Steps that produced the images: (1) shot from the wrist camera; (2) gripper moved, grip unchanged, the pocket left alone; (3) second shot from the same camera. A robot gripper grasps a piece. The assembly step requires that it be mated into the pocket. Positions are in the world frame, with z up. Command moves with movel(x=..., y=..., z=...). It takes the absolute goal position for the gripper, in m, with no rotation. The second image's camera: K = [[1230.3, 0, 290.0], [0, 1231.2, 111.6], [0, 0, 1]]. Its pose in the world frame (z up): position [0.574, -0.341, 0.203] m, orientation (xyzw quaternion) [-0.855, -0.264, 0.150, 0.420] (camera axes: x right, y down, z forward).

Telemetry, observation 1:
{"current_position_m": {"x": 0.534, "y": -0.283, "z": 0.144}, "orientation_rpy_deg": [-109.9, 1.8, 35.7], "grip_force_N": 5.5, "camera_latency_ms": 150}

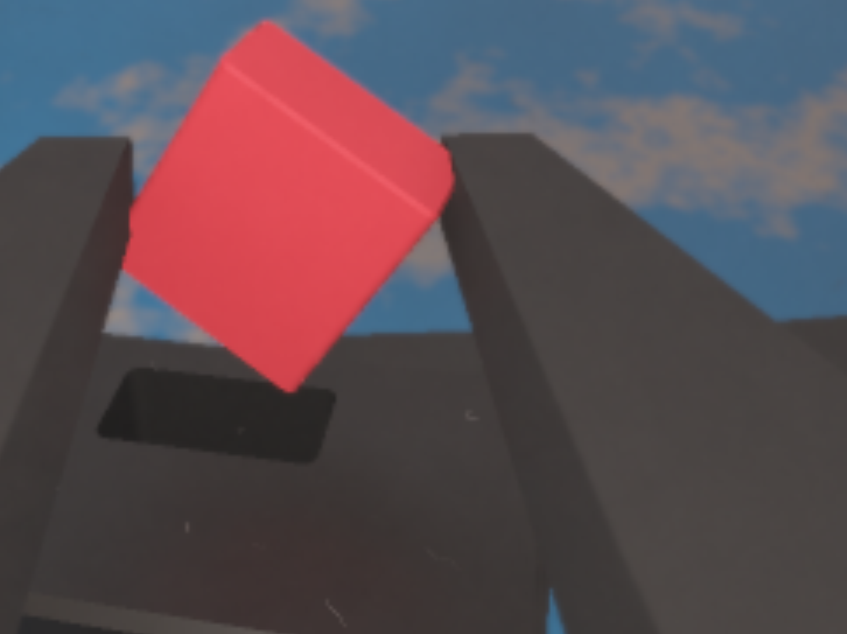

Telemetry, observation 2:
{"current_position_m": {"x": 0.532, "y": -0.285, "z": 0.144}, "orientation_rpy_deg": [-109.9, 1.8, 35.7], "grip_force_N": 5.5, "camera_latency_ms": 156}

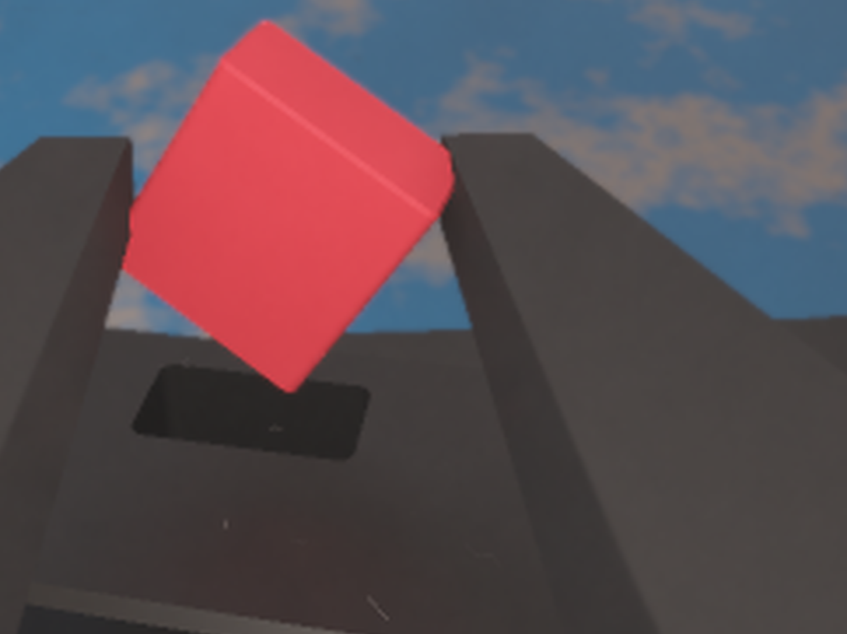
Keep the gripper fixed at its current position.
movel(x=0.532, y=-0.285, z=0.144)
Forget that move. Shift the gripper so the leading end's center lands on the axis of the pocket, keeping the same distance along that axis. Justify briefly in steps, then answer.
Now at {"x": 0.532, "y": -0.285, "z": 0.144}
Move by {"x": 0.001, "y": 0.002, "z": 0.000}
x: 0.532 + 0.001 = 0.533
y: -0.285 + 0.002 = -0.283
z: 0.144 + 0.000 = 0.144
Answer: movel(x=0.533, y=-0.283, z=0.144)
